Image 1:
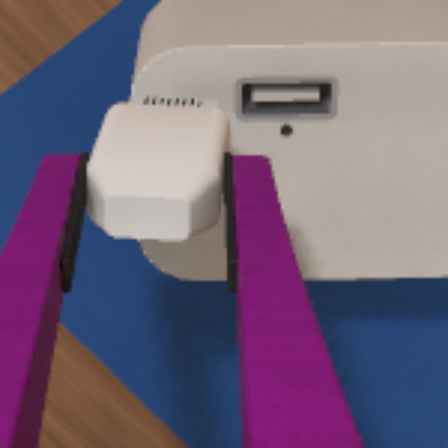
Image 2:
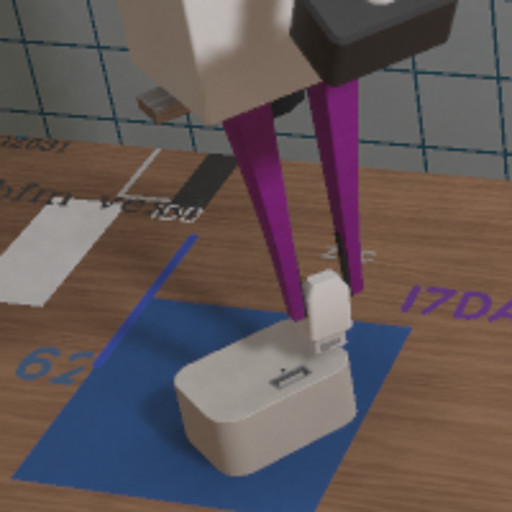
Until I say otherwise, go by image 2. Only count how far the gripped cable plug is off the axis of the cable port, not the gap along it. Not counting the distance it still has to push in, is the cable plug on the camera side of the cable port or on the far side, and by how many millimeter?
On the far side, 6.9 mm.
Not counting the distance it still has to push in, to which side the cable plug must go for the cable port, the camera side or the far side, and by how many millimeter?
To the camera side, 6.9 mm.
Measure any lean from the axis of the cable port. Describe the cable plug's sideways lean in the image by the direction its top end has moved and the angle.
Right, 4°
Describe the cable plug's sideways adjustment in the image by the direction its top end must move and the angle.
Left, 4°
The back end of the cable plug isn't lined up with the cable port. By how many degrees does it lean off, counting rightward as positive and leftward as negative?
+4°
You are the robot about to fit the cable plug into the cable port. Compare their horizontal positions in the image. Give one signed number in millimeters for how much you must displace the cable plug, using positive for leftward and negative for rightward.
+16.4 mm
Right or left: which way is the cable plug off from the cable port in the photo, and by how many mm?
Right, 16.4 mm
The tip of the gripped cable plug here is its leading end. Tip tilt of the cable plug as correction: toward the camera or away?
As correction, the tip should be tilted 2° away from the camera.
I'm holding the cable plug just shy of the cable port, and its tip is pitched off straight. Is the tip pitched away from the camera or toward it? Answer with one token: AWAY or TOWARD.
TOWARD
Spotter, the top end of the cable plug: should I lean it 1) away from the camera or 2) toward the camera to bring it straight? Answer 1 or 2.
2
